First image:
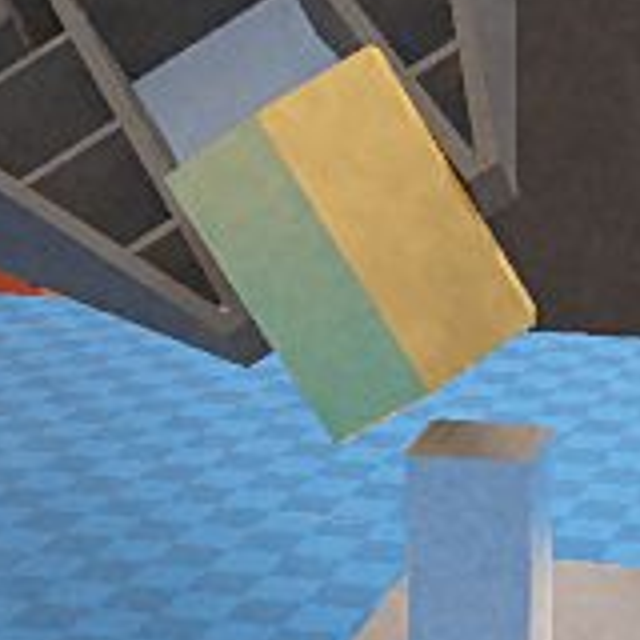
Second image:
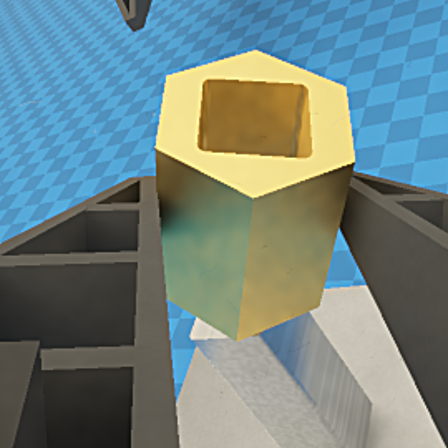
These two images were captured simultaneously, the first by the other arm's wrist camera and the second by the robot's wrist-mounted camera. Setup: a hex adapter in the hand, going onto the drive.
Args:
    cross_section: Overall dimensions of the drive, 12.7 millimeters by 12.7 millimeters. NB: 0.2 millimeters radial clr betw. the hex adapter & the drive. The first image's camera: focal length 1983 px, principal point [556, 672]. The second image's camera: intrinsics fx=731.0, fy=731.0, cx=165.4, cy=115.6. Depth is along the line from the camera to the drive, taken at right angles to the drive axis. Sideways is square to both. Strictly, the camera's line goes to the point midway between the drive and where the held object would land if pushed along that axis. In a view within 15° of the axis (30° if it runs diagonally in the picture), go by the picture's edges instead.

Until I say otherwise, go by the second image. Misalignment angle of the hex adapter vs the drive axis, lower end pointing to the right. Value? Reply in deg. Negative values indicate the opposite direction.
-23.3
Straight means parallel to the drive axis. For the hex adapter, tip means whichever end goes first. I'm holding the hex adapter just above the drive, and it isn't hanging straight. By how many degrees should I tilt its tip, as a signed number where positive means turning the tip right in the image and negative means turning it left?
23.3°
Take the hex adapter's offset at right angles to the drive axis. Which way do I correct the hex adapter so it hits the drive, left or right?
left
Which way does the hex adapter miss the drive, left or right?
right
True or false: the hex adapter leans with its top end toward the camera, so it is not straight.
True
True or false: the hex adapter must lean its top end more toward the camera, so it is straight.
False
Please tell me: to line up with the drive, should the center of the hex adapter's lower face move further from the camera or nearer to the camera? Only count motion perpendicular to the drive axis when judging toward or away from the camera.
further
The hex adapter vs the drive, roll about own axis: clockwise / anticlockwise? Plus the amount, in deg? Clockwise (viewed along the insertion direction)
13.5° anticlockwise
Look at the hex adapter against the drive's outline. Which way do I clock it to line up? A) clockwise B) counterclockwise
A
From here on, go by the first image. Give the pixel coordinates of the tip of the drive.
[481, 439]
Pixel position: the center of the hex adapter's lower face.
[438, 376]
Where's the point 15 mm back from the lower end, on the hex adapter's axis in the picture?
[355, 242]
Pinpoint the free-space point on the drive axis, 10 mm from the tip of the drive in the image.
[481, 341]
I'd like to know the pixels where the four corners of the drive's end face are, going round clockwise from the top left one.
[434, 418], [555, 426], [530, 463], [403, 454]
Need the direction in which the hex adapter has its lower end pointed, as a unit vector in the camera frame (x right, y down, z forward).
[0.52, 0.82, 0.25]
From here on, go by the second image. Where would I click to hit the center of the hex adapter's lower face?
[239, 263]
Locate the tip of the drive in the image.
[235, 302]
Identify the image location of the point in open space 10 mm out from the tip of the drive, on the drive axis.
[202, 259]
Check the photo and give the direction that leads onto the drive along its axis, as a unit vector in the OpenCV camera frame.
[0.51, 0.74, 0.44]
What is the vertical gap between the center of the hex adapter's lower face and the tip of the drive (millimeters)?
7
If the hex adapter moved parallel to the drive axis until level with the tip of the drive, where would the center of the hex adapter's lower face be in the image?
[259, 292]
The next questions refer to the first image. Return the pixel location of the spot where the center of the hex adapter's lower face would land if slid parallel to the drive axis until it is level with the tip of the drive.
[439, 441]
